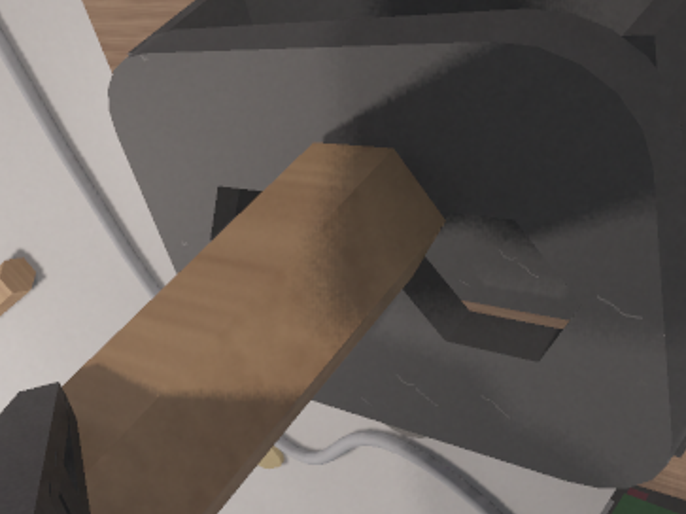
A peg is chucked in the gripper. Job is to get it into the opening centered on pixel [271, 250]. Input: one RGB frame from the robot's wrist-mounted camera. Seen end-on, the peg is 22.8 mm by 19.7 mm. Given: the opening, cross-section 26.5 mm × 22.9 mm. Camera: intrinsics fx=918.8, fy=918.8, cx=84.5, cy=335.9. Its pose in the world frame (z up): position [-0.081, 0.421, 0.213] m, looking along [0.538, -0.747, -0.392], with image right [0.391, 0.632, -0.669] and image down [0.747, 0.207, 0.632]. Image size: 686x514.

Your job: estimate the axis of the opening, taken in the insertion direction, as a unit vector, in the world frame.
[0.00, 0.00, -1.00]
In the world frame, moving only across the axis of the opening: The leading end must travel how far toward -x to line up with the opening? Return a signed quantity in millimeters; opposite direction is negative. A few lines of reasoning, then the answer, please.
Move to the right ≈ -5.4 mm, along [0.74, 0.67, 0.00]
Move further from the camera ≈ 22.5 mm, along [0.67, -0.74, 0.00]
x: -5.4 × 0.74 + 22.5 × 0.67 = 11.1 mm
Answer: -11.1
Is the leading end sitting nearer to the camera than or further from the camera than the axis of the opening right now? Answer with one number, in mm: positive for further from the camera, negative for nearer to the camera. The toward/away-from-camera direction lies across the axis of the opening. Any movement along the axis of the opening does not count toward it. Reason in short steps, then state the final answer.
Leading end at (363, 210), opening at (271, 250)
Gap along the axis ≈ 1.1 mm
Pushed straight in, it lands at (367, 205)
Its miss has a component of 97.4 px nearer to the camera
Scale that way ≈ 4.32 px/mm
Offset = 97.4 / 4.32 = 22.5 mm
Answer: -22.5
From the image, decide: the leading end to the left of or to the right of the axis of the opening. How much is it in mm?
5.4 mm right
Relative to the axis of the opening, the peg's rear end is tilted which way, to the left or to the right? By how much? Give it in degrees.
1 degree right
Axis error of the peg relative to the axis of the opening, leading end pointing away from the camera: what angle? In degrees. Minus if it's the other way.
5
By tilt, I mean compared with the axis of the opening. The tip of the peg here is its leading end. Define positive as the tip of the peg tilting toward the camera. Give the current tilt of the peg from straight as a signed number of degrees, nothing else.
-5
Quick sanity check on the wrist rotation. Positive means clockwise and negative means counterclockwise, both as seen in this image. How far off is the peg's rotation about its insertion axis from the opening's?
3°
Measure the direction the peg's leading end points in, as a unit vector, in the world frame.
[0.05, -0.07, -1.00]
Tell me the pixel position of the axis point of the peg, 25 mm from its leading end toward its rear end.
(260, 322)
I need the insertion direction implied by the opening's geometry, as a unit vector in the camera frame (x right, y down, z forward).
[0.67, -0.63, 0.39]
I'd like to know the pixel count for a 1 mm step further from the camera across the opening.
3.7
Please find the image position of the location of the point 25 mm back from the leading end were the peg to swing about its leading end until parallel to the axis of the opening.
(251, 327)
